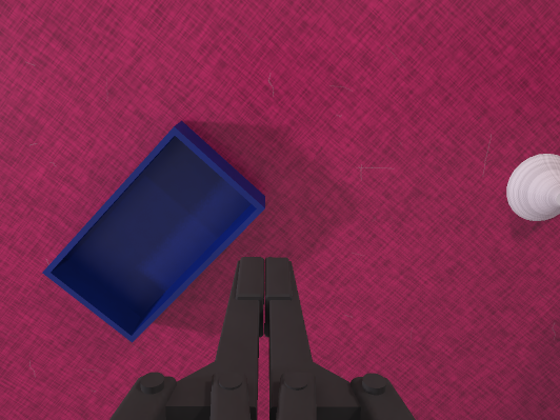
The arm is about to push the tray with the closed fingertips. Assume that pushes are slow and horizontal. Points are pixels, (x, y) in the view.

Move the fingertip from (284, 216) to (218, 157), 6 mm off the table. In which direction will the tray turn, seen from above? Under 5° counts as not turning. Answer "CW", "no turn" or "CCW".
CCW
